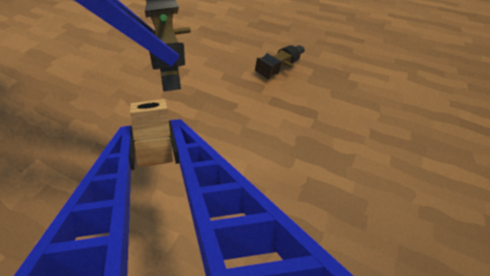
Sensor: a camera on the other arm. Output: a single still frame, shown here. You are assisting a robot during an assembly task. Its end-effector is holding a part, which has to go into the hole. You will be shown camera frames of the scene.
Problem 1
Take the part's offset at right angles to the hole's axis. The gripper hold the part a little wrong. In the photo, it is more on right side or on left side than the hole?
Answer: Right side

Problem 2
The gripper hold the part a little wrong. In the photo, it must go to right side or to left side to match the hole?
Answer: Left side

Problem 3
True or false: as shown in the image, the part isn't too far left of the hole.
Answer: True

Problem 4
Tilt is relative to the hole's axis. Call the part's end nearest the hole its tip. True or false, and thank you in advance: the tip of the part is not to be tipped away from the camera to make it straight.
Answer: False

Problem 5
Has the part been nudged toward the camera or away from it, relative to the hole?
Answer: Away from it

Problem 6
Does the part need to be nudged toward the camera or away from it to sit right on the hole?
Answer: Toward it

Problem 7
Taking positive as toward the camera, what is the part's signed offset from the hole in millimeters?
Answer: -13.5 mm
